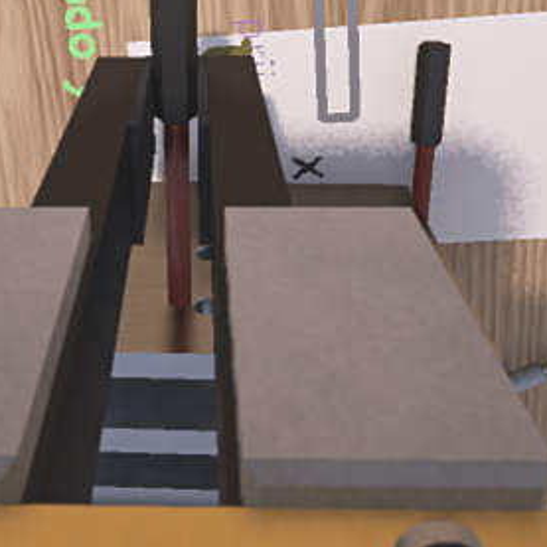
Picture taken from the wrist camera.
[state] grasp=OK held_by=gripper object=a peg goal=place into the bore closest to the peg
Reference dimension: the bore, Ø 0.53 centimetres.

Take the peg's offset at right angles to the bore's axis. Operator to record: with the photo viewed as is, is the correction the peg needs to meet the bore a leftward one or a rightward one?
Rightward
